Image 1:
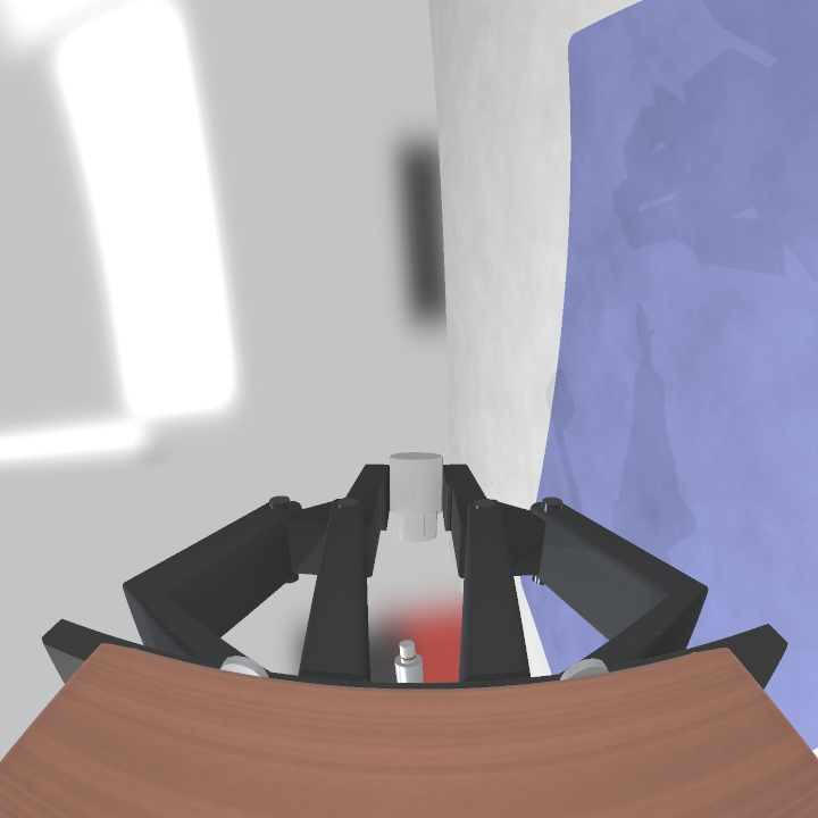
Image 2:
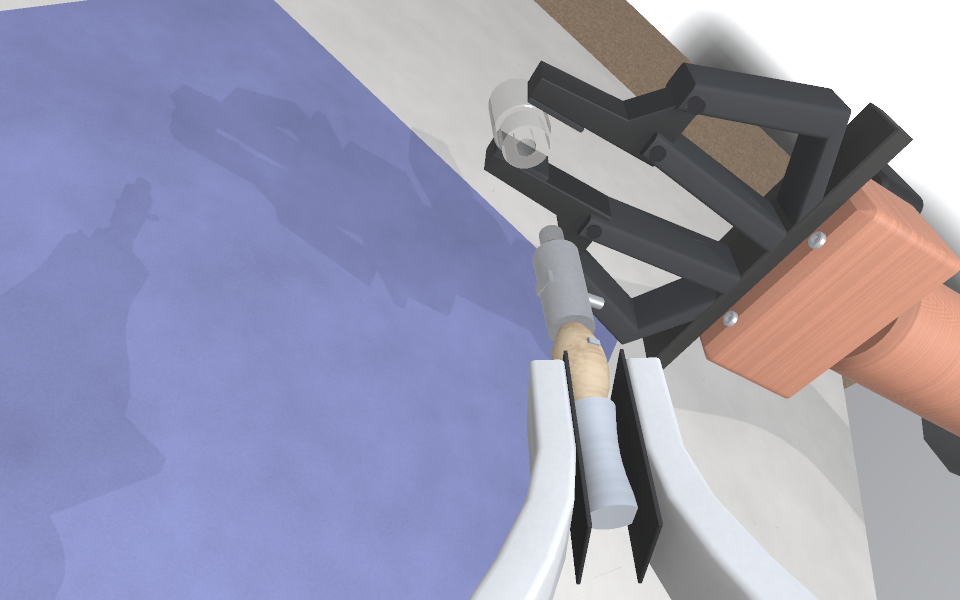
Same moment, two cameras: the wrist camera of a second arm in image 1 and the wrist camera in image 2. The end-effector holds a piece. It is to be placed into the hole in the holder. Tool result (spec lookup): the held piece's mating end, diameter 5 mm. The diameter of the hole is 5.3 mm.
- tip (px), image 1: [406, 643]
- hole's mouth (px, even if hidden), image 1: [415, 535]
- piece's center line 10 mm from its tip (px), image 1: [409, 667]
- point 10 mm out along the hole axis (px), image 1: [415, 565]
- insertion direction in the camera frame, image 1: [0.00, -1.00, -0.04]
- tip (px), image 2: [550, 233]
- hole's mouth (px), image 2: [526, 147]
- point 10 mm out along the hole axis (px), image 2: [531, 168]
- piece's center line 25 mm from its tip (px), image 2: [570, 326]
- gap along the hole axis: 40.0 mm
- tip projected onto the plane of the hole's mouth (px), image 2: [526, 136]
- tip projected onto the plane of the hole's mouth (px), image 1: [407, 533]
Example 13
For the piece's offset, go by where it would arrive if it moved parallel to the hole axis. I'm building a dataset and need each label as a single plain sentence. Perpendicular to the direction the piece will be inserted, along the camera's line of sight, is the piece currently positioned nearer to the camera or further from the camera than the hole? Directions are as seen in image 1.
It is positioned further from the camera.
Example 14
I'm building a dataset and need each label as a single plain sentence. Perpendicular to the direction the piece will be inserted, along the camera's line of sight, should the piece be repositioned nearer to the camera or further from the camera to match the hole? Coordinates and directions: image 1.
It should be repositioned nearer to the camera.
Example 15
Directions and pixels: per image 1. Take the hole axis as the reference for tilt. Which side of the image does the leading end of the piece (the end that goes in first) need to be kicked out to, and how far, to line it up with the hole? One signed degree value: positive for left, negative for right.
-4°
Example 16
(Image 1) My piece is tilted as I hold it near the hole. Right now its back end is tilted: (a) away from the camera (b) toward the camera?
b
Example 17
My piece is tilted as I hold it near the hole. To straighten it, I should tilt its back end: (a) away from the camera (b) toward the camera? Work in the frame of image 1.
a
